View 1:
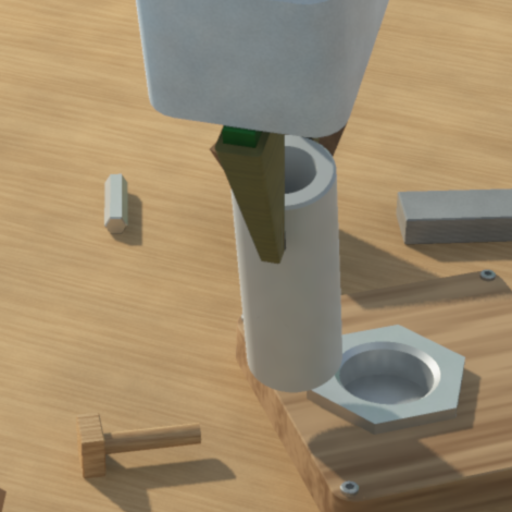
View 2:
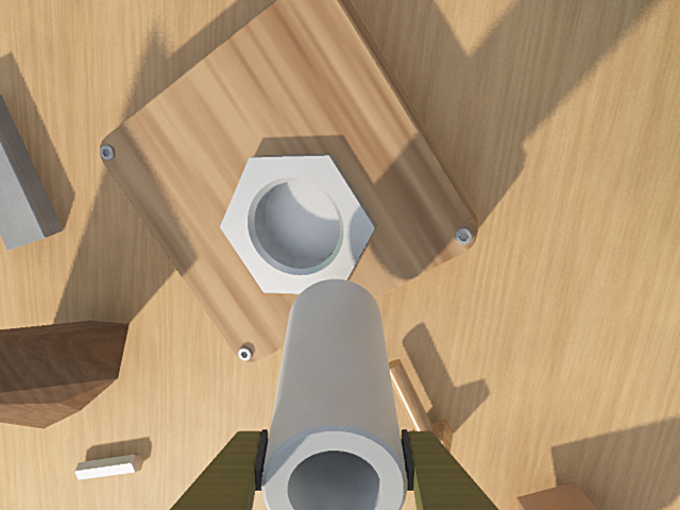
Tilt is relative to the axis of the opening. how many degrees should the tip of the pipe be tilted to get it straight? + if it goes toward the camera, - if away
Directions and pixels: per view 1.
+14.9°
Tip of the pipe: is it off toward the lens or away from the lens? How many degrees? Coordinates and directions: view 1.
Away from the lens, 14.9°
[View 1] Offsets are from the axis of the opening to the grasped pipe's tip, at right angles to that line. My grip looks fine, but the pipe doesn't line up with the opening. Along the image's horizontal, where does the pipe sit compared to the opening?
To the left of it.
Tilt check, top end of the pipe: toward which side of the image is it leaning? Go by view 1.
Left
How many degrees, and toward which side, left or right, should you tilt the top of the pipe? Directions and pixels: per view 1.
3.3 degrees, right
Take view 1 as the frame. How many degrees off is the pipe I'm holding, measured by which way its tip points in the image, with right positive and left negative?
3.3°
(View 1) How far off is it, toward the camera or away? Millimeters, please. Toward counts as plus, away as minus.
+13.6 mm
